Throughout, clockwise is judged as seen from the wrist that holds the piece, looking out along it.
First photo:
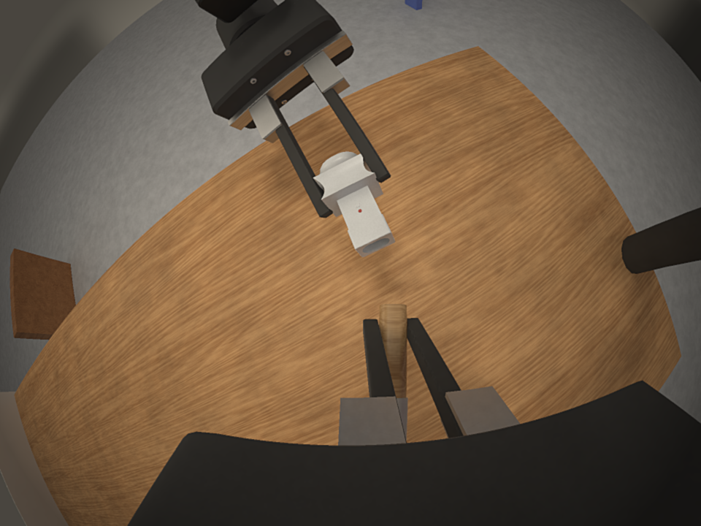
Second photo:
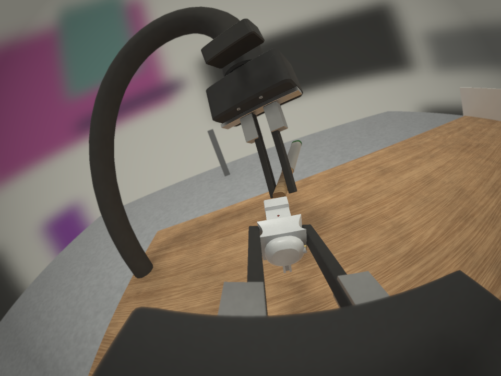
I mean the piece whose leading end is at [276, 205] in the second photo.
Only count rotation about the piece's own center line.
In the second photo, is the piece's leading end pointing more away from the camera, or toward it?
away
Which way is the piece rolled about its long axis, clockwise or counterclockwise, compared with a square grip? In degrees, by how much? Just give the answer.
11° counterclockwise
